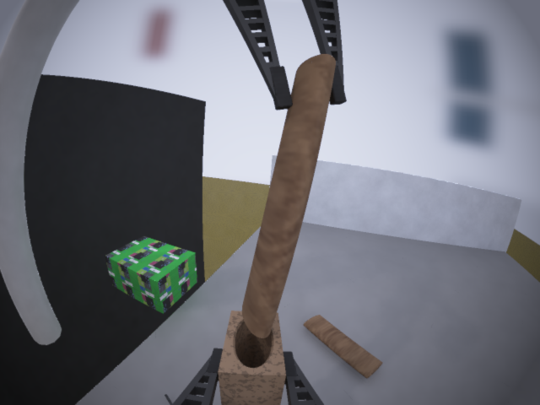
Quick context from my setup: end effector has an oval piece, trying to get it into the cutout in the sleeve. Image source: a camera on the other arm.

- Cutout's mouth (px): [253, 338]
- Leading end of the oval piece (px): [255, 317]
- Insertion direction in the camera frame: [-0.05, 0.99, 0.10]
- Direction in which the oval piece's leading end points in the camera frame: [-0.22, 0.97, 0.11]
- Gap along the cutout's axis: 4.1 mm
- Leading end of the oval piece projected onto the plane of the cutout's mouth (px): [255, 322]
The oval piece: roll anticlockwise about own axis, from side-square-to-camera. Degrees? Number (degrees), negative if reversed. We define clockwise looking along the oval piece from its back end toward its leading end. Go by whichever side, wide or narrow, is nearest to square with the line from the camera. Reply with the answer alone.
17.7
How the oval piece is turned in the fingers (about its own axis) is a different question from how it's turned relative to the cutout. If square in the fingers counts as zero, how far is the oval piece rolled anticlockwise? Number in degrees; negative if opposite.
-0.8
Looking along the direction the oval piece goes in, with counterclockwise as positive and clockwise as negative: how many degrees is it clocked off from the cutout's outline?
10.3°
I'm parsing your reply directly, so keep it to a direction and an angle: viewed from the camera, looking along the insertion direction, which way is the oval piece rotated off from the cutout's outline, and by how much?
counterclockwise 10.3°
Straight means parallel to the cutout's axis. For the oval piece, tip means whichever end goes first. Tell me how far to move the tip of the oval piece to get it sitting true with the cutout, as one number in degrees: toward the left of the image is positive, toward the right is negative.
-9.9°
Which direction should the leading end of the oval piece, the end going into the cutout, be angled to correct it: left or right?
right
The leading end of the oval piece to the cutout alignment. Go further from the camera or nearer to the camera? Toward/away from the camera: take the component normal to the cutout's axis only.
Nearer
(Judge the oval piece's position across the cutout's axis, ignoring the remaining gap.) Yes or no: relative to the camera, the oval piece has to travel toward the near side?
Yes
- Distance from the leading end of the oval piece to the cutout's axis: 15.3 mm
